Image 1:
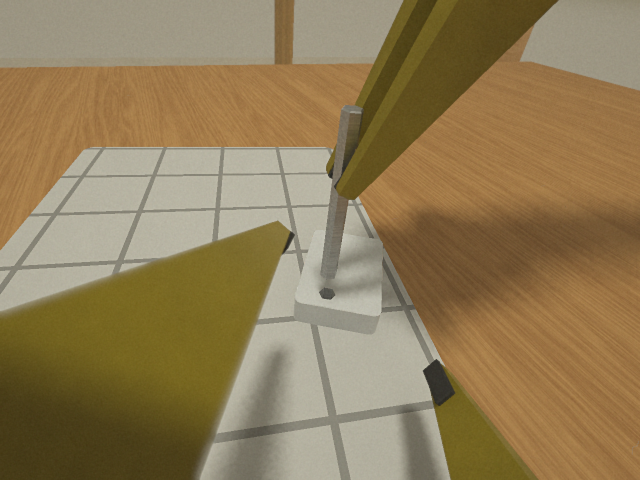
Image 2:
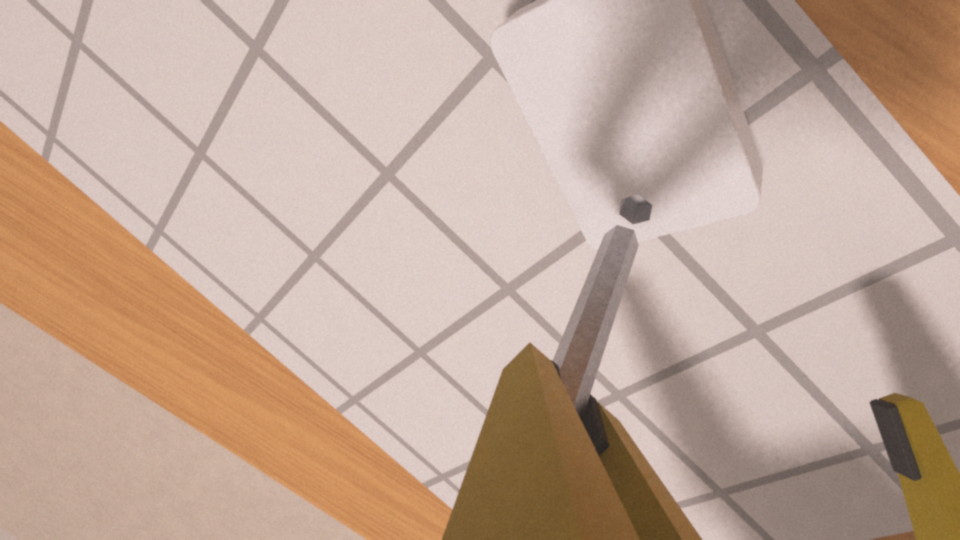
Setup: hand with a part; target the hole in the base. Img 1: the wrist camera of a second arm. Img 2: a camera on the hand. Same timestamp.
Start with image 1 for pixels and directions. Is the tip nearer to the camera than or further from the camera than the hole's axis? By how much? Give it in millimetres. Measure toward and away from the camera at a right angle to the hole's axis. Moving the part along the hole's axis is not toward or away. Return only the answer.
0.0 mm
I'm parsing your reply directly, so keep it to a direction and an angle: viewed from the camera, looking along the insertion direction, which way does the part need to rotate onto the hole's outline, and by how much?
clockwise 23°
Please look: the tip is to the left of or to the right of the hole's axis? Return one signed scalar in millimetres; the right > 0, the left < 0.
-0.8
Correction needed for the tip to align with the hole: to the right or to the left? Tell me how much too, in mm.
0.8 mm right
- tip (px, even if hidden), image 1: (328,274)
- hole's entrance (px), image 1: (327,293)
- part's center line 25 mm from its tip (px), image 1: (334,235)
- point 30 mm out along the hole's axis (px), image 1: (333,250)
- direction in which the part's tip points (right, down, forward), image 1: [-0.09, 0.78, 0.62]
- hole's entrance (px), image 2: (635,209)
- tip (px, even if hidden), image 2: (621,238)
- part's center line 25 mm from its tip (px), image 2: (598,301)
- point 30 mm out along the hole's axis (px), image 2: (610,277)
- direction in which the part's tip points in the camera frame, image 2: [0.36, -0.56, 0.75]
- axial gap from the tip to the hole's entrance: 13.6 mm
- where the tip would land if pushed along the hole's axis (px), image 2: (632,210)
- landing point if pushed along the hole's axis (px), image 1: (325,293)
